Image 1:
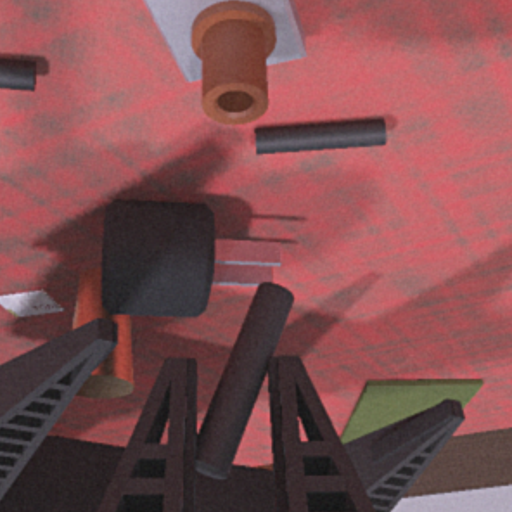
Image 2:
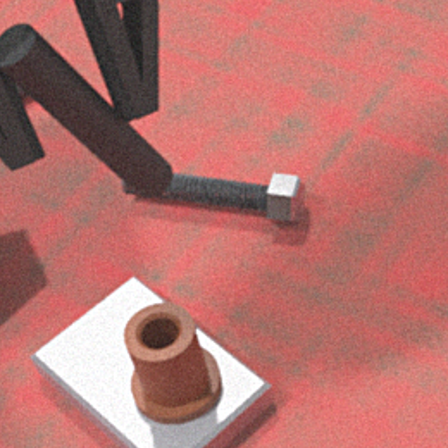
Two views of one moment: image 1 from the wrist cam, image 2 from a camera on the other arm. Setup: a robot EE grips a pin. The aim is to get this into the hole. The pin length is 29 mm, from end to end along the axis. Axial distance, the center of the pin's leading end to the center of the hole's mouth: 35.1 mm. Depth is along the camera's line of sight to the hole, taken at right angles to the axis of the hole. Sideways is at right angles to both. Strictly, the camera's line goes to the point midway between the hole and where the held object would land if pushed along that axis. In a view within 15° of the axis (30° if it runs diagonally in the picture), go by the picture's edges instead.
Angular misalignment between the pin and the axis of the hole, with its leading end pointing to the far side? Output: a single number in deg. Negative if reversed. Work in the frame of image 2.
+2
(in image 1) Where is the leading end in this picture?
(276, 293)
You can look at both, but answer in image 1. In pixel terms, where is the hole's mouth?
(235, 104)
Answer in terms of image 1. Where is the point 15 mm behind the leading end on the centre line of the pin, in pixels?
(242, 378)
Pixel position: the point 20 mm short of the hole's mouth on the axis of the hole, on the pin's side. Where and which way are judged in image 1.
(237, 202)
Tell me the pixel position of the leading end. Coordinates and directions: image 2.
(153, 179)
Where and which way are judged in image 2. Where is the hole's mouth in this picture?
(158, 331)
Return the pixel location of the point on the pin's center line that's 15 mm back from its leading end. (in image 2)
(87, 116)
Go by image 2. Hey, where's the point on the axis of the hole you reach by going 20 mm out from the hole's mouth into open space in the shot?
(132, 254)
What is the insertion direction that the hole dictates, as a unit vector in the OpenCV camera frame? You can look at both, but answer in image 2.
[0.01, 0.60, 0.80]
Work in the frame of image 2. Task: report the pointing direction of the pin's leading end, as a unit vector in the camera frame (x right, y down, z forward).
[0.35, 0.43, 0.84]
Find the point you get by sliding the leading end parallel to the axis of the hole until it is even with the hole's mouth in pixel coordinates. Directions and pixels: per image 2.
(196, 326)
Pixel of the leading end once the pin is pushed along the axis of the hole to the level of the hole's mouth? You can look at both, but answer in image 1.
(267, 112)
